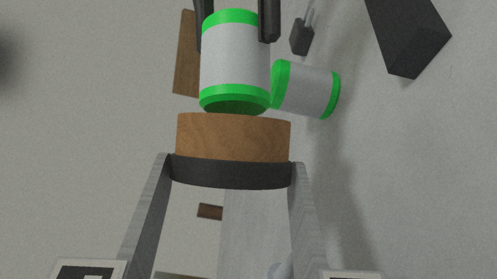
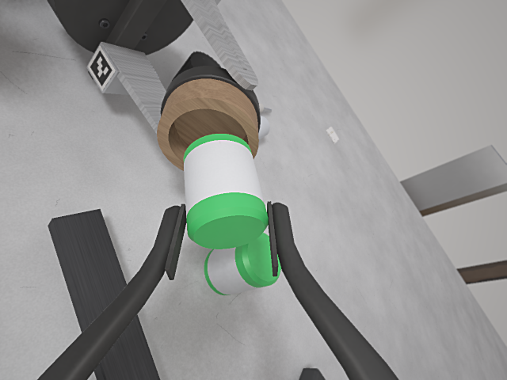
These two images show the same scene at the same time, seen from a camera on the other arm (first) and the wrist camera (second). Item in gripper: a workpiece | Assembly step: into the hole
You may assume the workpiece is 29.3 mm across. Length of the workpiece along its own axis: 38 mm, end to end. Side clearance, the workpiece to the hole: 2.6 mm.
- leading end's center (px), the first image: [234, 109]
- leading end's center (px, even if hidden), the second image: [217, 156]
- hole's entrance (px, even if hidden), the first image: [235, 119]
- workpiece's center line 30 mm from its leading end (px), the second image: [226, 214]
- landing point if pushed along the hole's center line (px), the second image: [218, 149]
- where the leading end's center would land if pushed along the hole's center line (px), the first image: [234, 120]
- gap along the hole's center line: 4.2 mm
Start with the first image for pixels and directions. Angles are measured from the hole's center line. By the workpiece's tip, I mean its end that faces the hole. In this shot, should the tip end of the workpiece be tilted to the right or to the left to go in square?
It should be tilted to the left.
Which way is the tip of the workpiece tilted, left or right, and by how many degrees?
Right, 3 degrees
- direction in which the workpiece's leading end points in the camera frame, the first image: [-0.01, 0.98, -0.19]
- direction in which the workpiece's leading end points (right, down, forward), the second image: [-0.19, -0.80, 0.57]
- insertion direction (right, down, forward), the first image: [-0.07, 1.00, -0.02]
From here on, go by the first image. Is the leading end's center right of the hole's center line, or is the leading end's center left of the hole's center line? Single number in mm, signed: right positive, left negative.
-0.3
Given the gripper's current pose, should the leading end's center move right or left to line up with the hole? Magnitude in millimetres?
right, 0.3 mm
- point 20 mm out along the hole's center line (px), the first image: [238, 68]
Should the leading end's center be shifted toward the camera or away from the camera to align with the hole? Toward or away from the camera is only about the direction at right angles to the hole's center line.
toward
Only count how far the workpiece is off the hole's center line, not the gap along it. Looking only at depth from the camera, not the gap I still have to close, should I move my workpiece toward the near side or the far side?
Toward the near side.
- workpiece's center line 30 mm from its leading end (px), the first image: [235, 42]
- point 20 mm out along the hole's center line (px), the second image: [204, 176]
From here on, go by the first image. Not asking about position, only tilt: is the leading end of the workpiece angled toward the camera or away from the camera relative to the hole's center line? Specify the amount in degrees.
toward, 10°
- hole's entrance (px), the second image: [208, 143]
